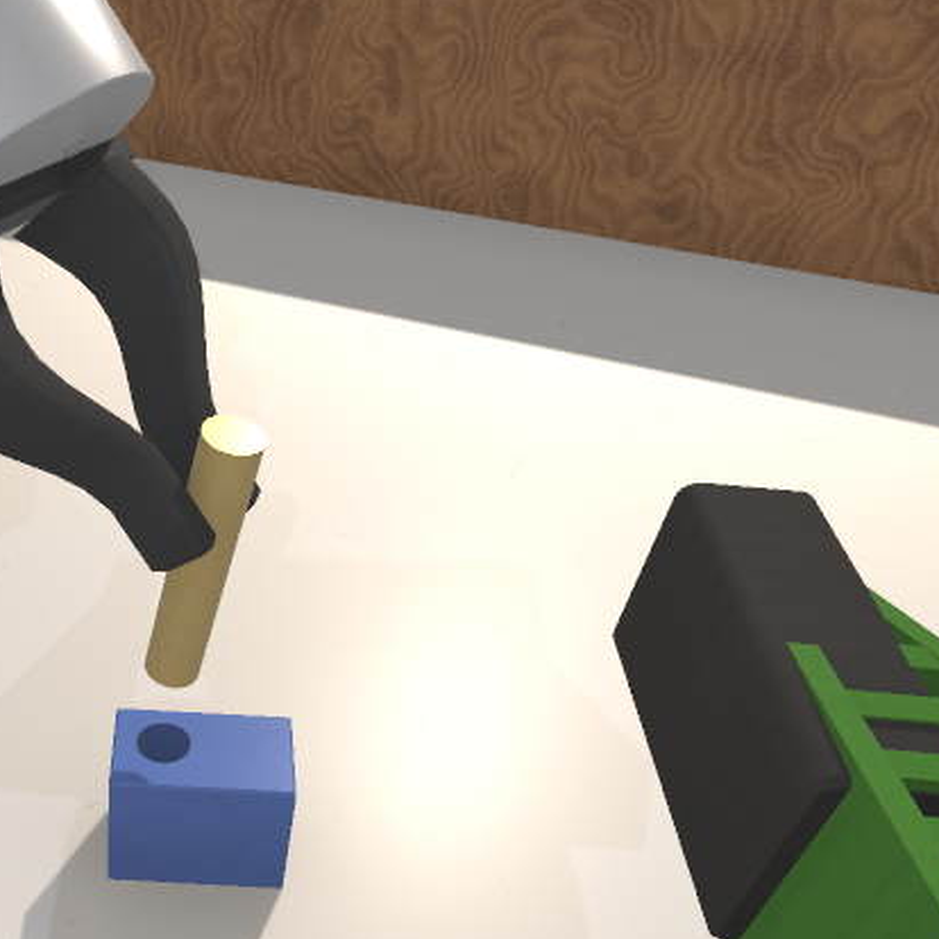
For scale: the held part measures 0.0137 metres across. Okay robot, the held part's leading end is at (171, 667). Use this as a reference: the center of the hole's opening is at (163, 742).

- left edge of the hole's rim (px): (136, 741)
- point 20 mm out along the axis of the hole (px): (166, 684)
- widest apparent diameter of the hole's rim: 55 px
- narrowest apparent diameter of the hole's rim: 40 px
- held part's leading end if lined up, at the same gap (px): (166, 684)
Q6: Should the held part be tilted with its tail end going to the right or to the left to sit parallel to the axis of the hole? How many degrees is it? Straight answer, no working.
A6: 8° left
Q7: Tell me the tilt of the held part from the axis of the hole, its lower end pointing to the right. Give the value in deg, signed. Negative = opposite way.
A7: -8
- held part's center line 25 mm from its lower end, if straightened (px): (175, 587)
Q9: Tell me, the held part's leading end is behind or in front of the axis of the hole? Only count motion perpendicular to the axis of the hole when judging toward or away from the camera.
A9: behind
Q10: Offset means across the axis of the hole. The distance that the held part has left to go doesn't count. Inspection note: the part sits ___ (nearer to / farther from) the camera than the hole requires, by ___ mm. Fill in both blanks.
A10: Farther from, 6.2 mm
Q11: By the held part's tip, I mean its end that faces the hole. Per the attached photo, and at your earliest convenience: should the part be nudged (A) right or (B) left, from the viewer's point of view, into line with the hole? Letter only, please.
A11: B
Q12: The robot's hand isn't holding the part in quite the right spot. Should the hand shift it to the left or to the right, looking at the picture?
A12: It should shift it to the left.
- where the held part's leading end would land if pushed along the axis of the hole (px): (168, 725)
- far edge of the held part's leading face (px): (173, 647)
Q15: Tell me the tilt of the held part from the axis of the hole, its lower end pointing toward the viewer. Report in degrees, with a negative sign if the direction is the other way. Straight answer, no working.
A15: -5
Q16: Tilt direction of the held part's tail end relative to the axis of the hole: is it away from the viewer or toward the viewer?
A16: toward
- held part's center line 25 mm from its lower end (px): (191, 594)
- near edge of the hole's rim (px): (162, 763)
